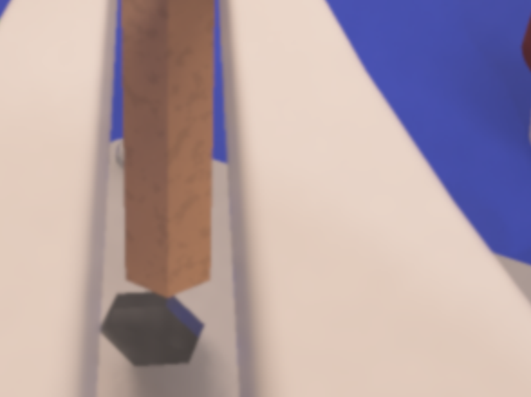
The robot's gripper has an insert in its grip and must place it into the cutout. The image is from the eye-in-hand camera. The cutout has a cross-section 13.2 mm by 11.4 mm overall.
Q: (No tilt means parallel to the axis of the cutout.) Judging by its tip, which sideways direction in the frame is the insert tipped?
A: Right
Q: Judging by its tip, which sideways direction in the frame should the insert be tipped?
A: Left
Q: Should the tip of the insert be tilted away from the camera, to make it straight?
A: Yes
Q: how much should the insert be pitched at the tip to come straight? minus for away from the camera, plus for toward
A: -2°
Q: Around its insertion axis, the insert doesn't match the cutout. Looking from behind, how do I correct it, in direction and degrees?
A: Clockwise by 18°
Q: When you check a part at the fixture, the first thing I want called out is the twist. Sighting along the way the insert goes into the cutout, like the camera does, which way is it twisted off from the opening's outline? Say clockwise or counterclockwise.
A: counterclockwise
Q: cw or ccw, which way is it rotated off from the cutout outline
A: ccw
